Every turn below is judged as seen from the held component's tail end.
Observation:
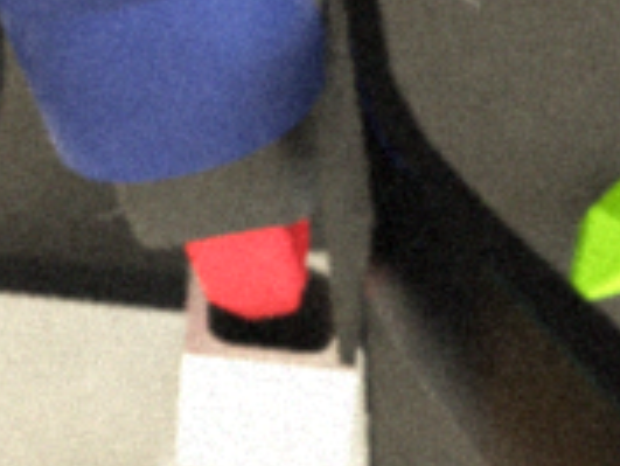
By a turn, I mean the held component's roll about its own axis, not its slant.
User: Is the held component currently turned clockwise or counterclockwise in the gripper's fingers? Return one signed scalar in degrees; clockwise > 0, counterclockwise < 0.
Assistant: 5
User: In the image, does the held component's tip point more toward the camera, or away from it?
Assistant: away
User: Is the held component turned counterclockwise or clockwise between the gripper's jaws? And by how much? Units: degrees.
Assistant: 5° clockwise
